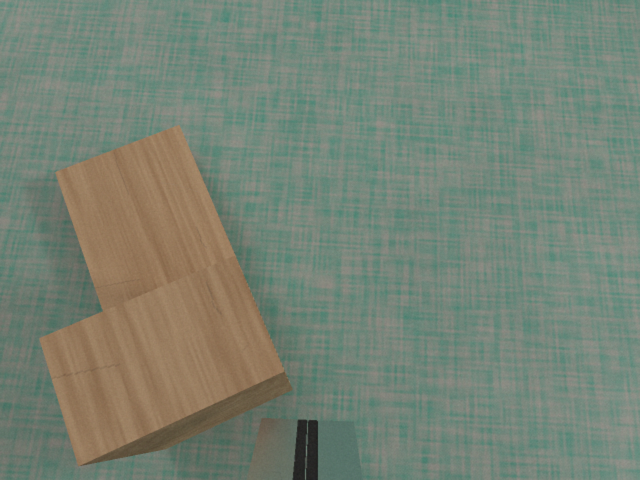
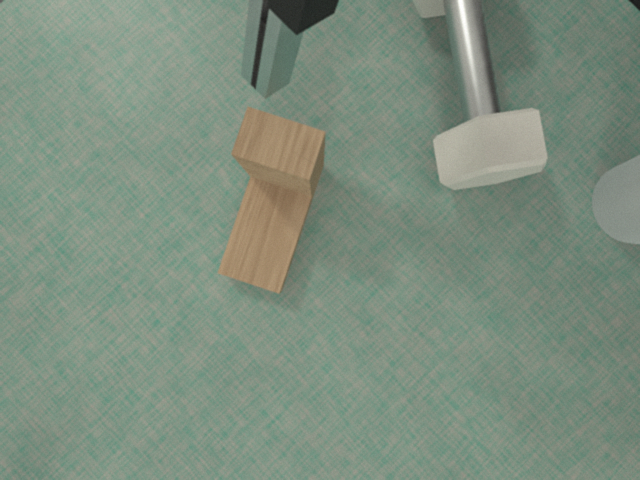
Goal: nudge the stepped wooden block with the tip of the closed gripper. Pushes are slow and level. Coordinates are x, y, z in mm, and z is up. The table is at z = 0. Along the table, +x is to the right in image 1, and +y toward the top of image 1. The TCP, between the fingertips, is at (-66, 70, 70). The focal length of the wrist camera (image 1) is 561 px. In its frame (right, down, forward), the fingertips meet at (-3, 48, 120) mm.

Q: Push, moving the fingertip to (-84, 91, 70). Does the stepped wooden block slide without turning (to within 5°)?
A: Yes

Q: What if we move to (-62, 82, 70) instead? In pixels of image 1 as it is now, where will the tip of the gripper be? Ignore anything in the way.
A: (324, 401)
